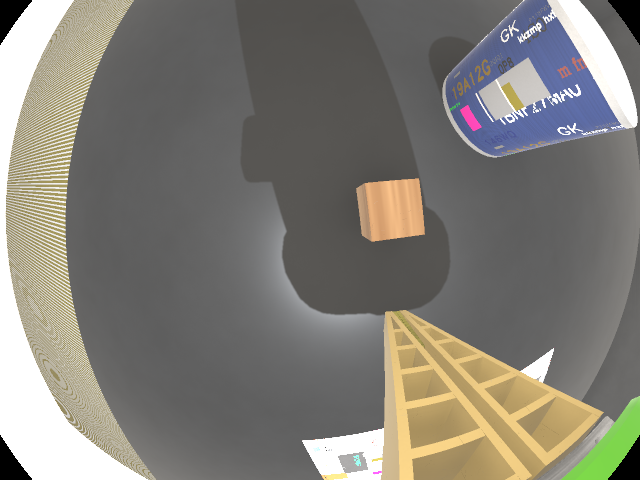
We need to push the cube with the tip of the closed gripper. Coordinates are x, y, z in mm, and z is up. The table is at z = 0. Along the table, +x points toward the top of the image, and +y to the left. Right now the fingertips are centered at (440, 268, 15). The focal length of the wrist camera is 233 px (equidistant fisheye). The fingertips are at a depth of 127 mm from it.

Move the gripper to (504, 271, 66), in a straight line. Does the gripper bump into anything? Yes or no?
No
